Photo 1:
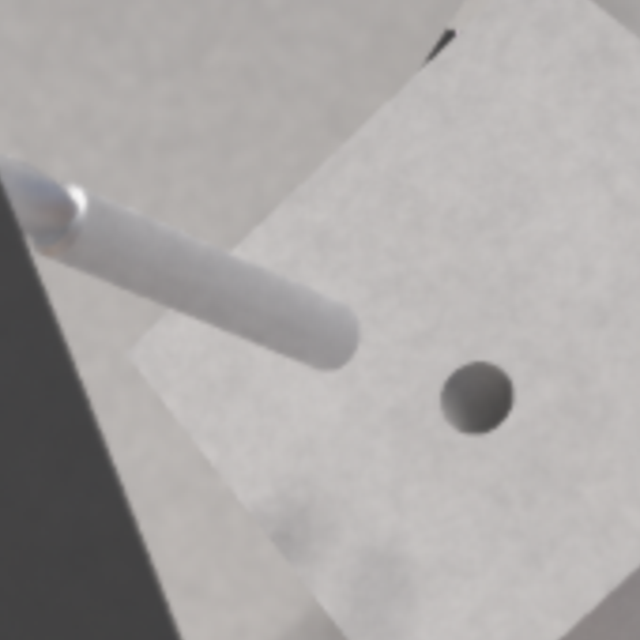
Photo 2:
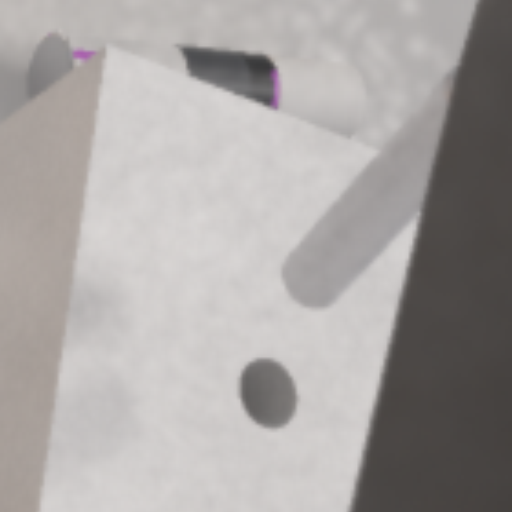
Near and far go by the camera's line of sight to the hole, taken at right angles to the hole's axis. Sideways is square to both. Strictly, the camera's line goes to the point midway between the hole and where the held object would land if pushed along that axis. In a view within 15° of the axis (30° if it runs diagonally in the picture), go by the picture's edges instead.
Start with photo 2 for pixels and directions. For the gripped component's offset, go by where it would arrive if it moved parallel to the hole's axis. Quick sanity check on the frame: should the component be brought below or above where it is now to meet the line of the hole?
Below
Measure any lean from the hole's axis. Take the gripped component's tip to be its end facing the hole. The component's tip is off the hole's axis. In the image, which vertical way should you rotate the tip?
Up
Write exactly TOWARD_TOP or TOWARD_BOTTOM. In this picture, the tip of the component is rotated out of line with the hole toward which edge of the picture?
TOWARD_BOTTOM
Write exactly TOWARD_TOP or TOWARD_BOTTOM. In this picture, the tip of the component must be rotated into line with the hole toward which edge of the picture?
TOWARD_TOP
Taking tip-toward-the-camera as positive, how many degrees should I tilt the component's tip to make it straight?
8 degrees
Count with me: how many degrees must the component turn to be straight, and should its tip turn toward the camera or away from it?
8 degrees, toward the camera.
